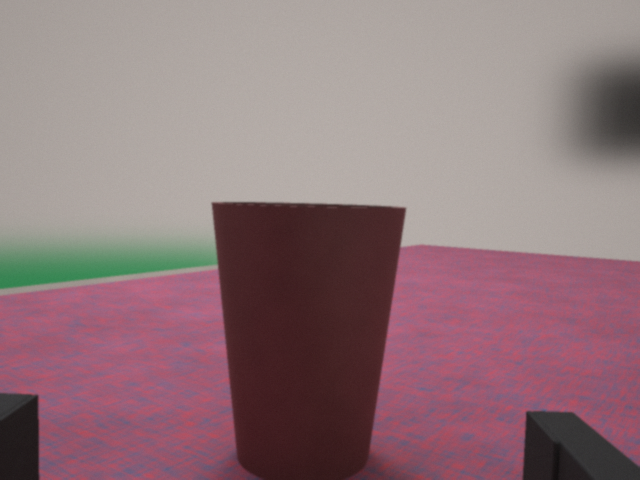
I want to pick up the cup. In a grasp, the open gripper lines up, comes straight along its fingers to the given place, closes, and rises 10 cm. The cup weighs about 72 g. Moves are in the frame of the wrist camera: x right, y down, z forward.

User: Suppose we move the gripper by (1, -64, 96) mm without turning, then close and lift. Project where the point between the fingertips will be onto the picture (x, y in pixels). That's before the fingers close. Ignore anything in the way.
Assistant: (298, 197)

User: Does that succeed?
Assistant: Yes.

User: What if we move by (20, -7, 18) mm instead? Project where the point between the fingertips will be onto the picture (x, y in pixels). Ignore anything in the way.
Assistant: (361, 402)

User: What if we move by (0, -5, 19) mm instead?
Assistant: (285, 407)

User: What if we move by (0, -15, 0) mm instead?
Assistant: (279, 387)
